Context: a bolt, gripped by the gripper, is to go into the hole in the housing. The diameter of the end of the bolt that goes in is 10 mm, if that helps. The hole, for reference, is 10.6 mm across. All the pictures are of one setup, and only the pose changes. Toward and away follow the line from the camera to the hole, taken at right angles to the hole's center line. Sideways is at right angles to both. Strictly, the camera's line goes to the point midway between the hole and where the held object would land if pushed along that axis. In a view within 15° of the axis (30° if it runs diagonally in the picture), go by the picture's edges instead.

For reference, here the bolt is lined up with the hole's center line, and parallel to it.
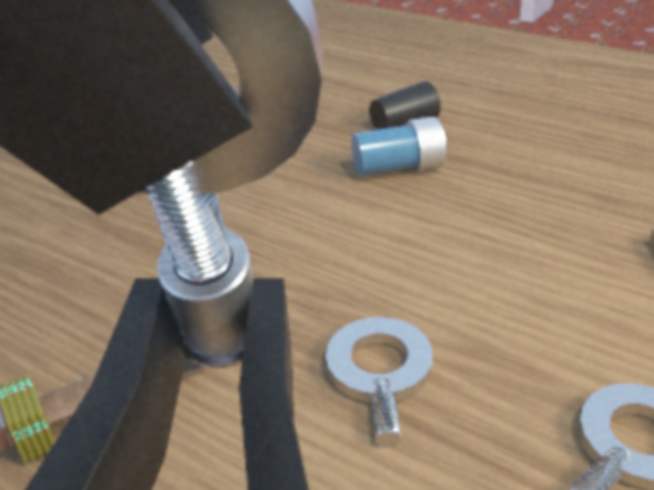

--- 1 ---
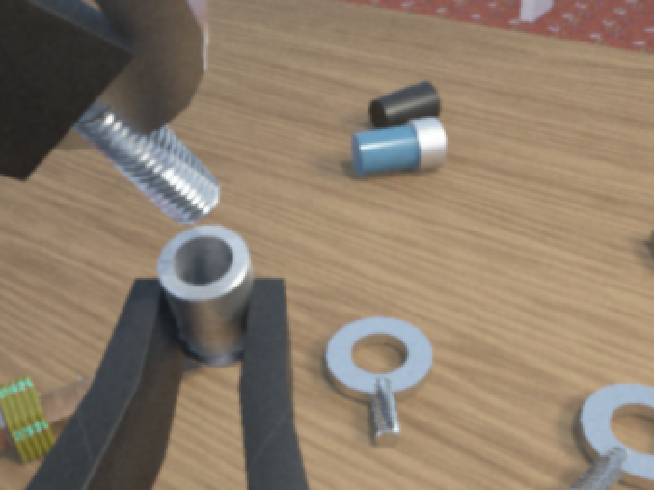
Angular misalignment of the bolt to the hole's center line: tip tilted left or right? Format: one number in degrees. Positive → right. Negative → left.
20

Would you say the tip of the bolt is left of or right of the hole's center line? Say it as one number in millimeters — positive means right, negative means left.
1.5
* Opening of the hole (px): (203, 260)
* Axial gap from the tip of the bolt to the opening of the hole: 10.0 mm

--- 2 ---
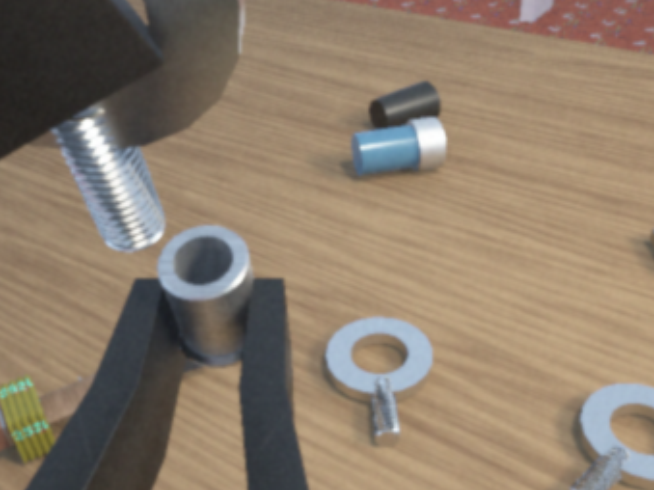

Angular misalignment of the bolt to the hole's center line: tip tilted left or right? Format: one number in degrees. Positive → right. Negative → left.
0

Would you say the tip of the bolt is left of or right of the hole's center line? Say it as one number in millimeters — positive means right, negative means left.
-8.6
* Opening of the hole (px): (203, 260)
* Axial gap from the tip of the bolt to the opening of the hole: 13.1 mm

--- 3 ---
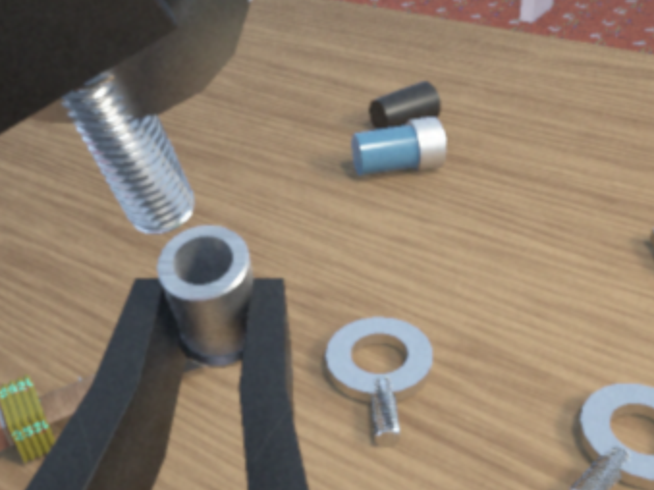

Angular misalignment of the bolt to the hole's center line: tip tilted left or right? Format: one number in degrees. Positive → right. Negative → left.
5

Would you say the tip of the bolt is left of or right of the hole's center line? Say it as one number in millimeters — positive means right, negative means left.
-3.5
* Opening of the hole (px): (203, 260)
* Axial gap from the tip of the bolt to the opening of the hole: 19.7 mm

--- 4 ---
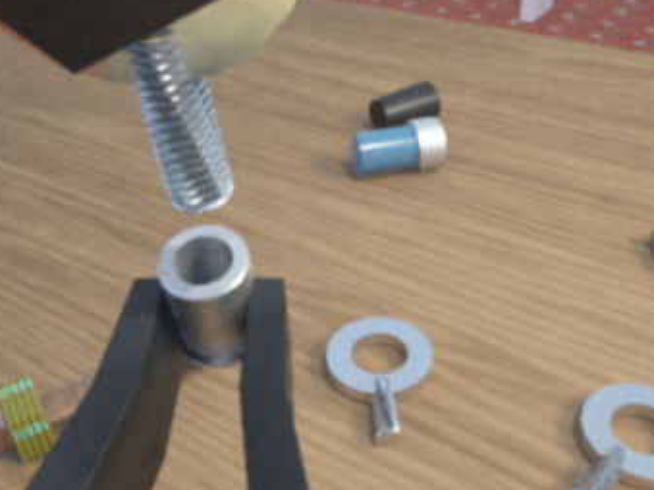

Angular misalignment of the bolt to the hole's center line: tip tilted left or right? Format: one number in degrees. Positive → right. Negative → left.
0

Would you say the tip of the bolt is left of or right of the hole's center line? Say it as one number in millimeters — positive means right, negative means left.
2.8
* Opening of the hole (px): (203, 260)
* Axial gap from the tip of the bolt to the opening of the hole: 17.7 mm

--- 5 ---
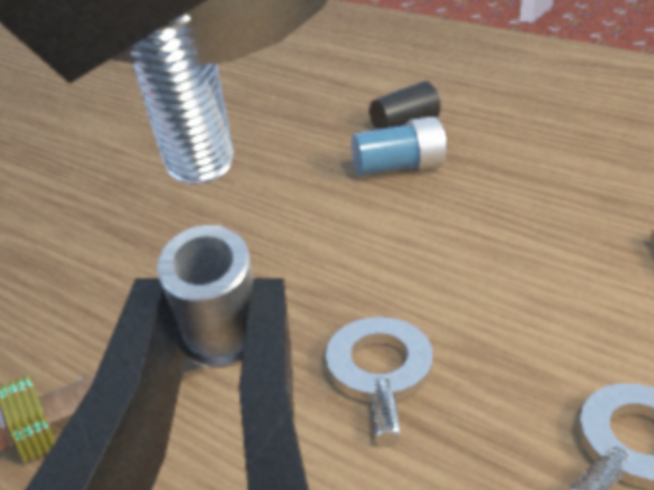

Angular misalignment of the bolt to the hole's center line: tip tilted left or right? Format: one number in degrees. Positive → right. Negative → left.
0

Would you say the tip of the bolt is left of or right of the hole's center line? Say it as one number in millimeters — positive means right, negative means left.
3.7
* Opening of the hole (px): (203, 260)
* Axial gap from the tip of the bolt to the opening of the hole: 26.4 mm

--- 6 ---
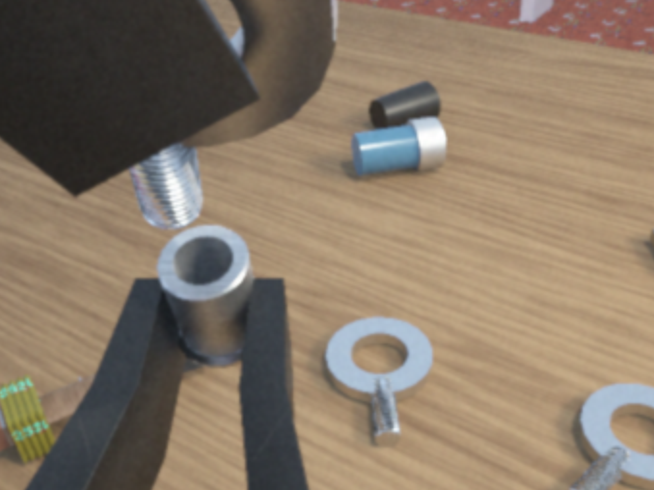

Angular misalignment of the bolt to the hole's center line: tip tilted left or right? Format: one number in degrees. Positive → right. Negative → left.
-3

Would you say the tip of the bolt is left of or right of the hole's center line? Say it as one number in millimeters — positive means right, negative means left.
-2.1
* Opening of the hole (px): (203, 260)
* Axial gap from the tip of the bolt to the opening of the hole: 12.3 mm

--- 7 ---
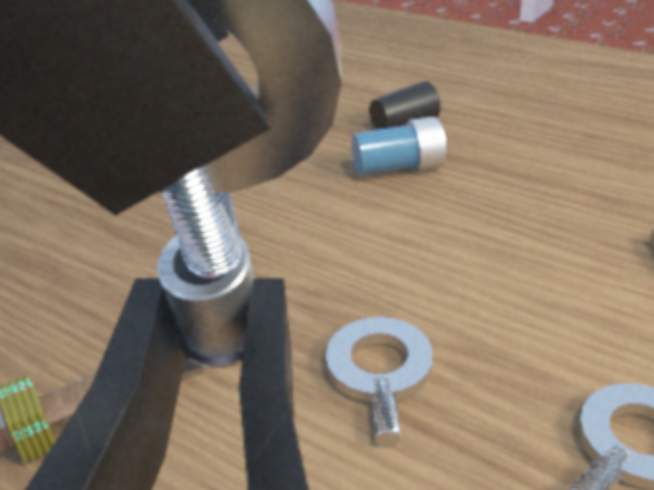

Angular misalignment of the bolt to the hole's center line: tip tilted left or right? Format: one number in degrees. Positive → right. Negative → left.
0

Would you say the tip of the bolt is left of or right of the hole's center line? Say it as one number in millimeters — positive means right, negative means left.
2.0
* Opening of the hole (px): (203, 260)
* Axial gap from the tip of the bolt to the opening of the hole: 0.6 mm
